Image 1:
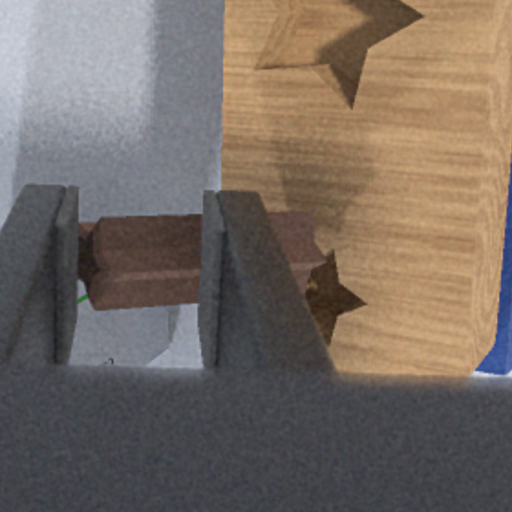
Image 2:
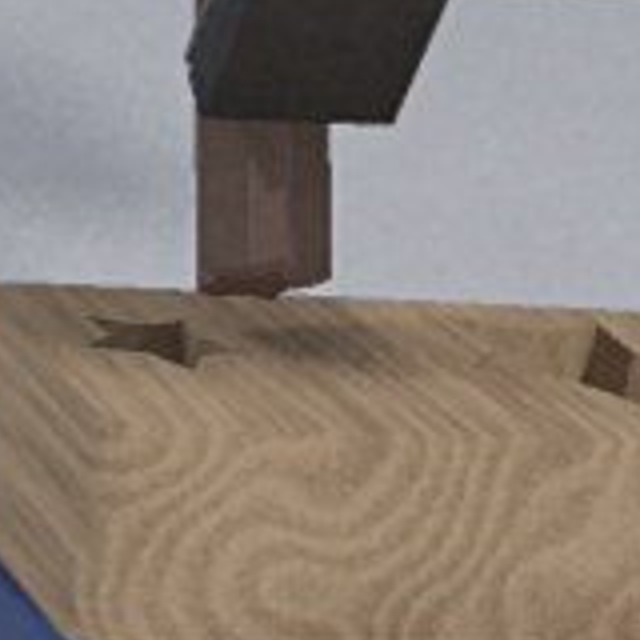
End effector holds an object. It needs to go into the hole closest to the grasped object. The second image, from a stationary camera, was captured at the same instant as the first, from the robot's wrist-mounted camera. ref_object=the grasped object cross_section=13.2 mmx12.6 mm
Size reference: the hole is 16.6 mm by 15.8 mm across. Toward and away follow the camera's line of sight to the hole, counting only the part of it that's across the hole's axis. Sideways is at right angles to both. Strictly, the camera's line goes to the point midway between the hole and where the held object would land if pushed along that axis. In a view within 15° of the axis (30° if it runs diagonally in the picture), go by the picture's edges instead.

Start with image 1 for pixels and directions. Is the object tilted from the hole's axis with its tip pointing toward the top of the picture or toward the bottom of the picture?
down

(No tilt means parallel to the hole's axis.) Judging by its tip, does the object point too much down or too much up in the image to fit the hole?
down

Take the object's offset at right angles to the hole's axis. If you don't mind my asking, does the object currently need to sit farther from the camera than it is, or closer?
farther

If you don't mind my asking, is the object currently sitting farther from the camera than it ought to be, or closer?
closer

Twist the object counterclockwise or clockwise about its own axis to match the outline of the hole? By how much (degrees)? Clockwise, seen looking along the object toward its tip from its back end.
counterclockwise, 3 deg

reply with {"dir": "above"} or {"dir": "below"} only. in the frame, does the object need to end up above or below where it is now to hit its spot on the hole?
{"dir": "below"}

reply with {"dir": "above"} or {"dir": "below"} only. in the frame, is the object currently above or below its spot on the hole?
{"dir": "above"}

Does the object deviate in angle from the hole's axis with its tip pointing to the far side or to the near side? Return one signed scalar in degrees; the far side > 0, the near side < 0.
-26
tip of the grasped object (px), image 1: (305, 249)
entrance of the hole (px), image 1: (315, 295)
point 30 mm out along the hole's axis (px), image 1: (232, 350)
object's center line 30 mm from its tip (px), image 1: (128, 258)
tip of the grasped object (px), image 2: (258, 286)
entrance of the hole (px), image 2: (160, 341)
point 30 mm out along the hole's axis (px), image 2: (210, 22)
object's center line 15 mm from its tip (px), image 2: (256, 133)
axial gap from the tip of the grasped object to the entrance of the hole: 5.8 mm
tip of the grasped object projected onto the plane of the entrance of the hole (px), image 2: (248, 345)
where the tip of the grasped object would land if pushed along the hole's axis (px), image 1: (319, 242)

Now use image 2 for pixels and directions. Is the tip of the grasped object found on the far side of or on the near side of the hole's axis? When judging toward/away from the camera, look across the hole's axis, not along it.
far side

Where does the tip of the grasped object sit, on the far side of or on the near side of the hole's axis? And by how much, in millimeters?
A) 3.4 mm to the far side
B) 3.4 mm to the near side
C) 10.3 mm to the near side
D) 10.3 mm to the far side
A

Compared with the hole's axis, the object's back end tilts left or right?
left

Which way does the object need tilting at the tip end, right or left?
Left
